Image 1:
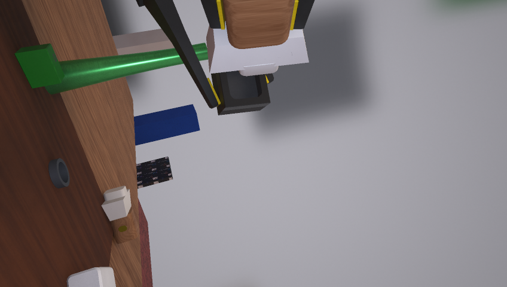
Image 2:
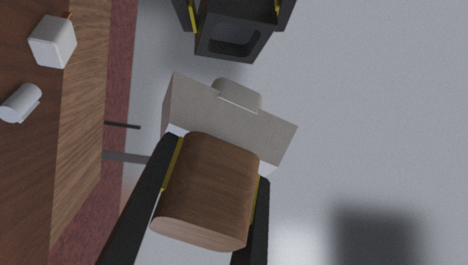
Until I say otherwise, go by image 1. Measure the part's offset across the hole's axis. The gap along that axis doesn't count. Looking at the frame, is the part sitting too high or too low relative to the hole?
Too high
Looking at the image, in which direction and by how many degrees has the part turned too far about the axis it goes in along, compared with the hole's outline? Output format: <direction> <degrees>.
clockwise 5
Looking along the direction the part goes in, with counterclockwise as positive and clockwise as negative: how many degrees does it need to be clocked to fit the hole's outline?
5°
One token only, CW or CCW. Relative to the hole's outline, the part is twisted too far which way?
CW
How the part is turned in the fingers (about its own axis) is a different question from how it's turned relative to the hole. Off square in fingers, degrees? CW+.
-8°
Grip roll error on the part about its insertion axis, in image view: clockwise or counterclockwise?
counterclockwise
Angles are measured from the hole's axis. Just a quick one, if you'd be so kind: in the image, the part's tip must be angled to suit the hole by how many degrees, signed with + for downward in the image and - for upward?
-8°
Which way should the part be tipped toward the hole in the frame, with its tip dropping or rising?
rising
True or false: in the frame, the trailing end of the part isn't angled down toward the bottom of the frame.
True
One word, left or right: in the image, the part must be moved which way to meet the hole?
right
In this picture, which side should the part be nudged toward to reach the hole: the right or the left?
It should be nudged toward the right.
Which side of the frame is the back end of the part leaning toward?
Left
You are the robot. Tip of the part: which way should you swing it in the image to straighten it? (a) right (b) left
b
